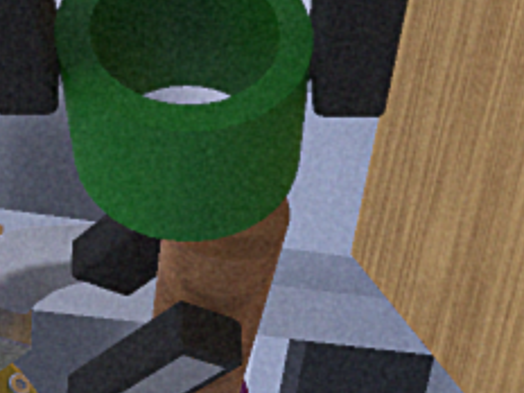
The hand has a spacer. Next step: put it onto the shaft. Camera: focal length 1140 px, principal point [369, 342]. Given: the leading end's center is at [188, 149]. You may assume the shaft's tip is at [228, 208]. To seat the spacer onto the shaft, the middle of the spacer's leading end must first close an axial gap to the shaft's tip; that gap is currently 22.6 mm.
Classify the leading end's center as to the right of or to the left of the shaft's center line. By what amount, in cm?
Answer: Left, 0.6 cm

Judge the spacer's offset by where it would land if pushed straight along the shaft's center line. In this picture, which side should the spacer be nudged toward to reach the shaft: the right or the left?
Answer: It should be nudged toward the right.

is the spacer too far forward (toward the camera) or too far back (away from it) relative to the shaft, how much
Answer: too far forward, 8 mm

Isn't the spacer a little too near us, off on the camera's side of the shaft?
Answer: Yes

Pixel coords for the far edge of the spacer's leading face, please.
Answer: [204, 66]

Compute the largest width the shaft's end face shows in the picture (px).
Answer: 125 px

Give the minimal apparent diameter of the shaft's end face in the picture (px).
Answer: 102 px

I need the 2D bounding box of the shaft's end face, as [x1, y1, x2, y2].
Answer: [166, 157, 289, 261]

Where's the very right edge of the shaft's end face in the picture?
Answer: [289, 219]

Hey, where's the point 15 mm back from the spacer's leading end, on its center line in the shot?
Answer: [186, 63]

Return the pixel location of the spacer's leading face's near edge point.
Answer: [171, 242]

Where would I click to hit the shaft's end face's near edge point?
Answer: [220, 260]

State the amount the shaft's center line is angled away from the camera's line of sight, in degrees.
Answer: 34.6°

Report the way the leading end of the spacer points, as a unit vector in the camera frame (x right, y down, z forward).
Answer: [-0.12, 0.47, 0.87]

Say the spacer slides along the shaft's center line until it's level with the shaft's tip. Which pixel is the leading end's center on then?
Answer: [174, 249]
